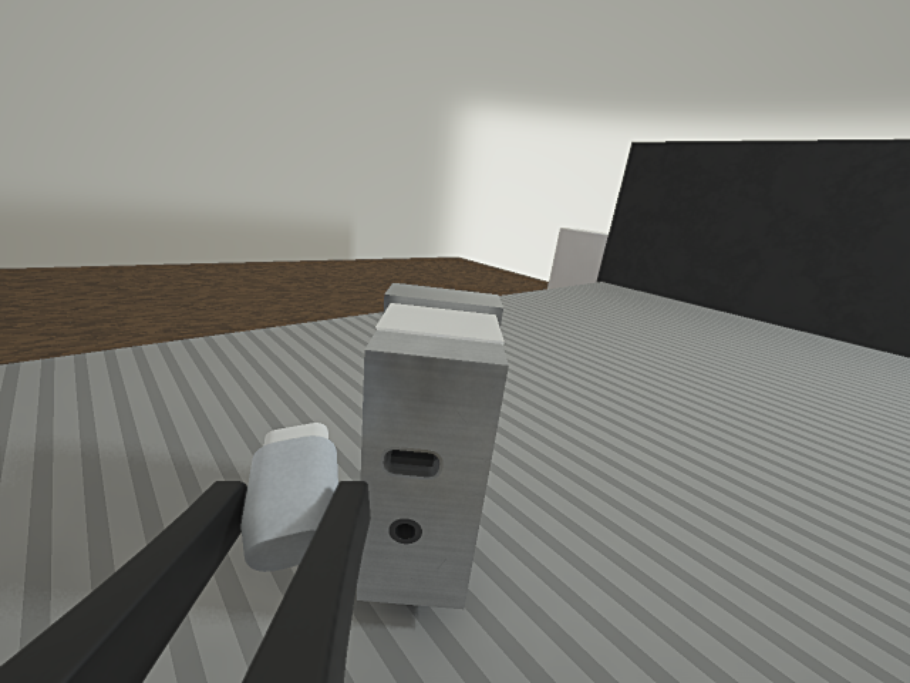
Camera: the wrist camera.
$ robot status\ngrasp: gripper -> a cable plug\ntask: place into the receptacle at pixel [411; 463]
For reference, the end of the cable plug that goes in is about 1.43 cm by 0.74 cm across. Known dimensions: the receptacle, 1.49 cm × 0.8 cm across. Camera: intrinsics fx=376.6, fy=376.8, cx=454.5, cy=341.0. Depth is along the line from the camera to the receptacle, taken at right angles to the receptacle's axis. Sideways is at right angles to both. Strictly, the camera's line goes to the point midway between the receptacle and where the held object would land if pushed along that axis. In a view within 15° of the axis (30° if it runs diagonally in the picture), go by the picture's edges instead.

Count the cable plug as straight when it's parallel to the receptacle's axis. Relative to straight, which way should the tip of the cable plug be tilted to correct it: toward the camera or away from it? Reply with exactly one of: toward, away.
away

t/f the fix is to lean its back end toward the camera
true

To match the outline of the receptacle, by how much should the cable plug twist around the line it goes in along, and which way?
Clockwise, 7°.

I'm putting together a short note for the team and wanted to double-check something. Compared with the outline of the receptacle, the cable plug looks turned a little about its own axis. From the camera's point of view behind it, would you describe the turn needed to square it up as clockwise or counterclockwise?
Clockwise

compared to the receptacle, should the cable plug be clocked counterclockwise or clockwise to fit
clockwise

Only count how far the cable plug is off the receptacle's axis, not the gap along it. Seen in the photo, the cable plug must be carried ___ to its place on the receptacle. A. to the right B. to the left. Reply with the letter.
A

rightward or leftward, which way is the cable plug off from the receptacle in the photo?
leftward

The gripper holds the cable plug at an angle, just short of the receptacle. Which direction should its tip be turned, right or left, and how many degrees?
Right, 21 degrees

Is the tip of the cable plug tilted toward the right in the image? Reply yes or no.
no
